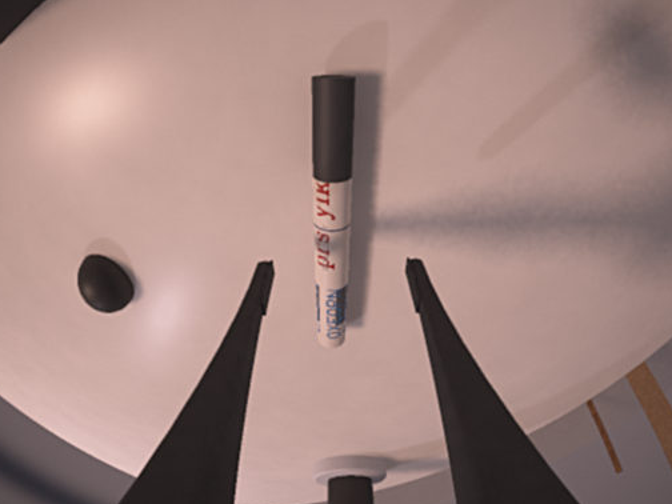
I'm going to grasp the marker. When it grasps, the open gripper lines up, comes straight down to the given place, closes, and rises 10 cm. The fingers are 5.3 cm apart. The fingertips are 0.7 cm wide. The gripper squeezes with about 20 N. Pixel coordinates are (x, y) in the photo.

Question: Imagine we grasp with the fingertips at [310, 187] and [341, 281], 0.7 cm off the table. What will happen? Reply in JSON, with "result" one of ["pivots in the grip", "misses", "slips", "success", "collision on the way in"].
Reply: {"result": "collision on the way in"}
